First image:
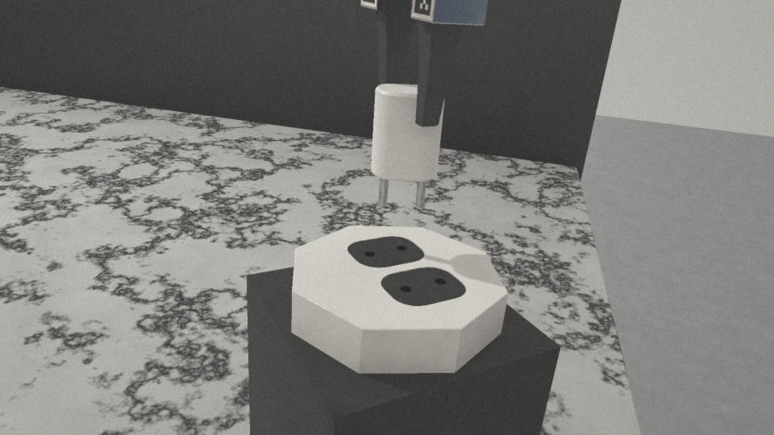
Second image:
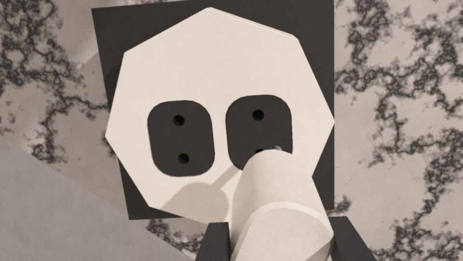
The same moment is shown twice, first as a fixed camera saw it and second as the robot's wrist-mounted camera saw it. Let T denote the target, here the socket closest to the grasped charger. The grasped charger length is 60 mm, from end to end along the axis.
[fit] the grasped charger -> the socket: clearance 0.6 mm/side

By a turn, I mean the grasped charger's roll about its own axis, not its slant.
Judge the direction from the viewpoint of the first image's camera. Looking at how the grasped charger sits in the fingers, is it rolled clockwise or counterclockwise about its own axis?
clockwise

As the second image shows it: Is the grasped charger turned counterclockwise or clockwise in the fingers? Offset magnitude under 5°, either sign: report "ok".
clockwise

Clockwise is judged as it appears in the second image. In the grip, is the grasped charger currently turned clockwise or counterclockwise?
clockwise

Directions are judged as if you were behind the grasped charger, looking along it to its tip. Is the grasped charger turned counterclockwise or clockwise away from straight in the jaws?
clockwise
